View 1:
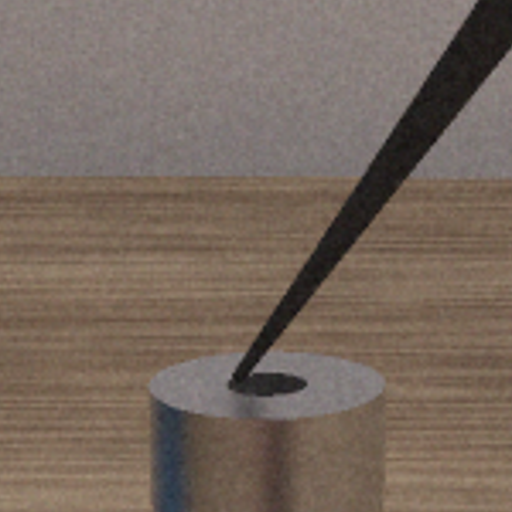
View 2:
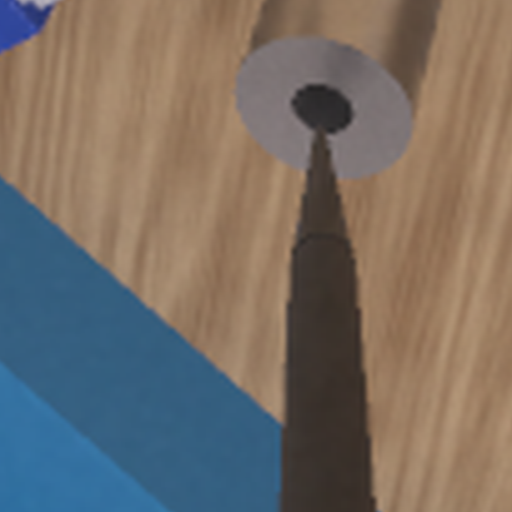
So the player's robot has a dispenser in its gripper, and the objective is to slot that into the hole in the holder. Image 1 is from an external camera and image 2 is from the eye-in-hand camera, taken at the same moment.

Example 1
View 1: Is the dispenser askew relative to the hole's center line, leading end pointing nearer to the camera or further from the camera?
further
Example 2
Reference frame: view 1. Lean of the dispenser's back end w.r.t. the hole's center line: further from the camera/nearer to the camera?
nearer
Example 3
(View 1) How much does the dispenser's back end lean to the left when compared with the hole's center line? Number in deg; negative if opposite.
-34
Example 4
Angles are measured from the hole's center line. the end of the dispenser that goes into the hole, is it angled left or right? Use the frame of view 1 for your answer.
left
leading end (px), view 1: [236, 379]
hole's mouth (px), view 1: [266, 384]
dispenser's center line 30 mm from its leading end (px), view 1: [460, 71]
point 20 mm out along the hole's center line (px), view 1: [264, 129]
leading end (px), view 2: [320, 129]
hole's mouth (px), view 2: [322, 108]
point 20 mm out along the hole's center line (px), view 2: [275, 271]
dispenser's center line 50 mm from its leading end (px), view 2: [323, 284]
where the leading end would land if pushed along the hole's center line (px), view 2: [320, 126]
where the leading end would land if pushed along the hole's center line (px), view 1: [236, 384]
